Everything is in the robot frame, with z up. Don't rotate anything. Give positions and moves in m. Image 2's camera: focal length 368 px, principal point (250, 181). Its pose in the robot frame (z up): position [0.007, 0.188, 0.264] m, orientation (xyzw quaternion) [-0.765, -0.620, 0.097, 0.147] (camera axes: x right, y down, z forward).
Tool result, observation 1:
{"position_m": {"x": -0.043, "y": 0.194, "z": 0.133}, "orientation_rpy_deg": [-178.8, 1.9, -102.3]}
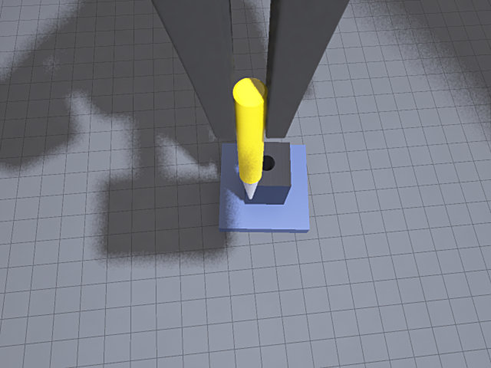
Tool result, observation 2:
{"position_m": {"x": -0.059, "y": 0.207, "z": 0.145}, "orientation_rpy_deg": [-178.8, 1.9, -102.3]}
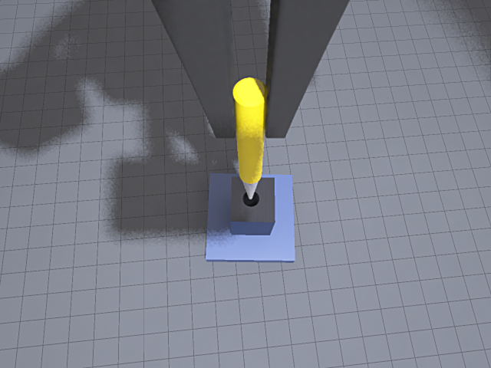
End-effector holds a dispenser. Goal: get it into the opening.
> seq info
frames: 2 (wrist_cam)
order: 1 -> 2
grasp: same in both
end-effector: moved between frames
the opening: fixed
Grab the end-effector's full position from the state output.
{"x": -0.059, "y": 0.207, "z": 0.145}
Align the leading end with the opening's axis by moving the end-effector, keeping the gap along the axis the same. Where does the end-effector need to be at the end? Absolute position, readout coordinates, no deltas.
{"x": -0.063, "y": 0.209, "z": 0.145}
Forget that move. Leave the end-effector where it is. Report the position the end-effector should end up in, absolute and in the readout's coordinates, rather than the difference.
{"x": -0.059, "y": 0.207, "z": 0.145}
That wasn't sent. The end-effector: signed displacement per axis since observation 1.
{"x": -0.016, "y": 0.013, "z": 0.012}
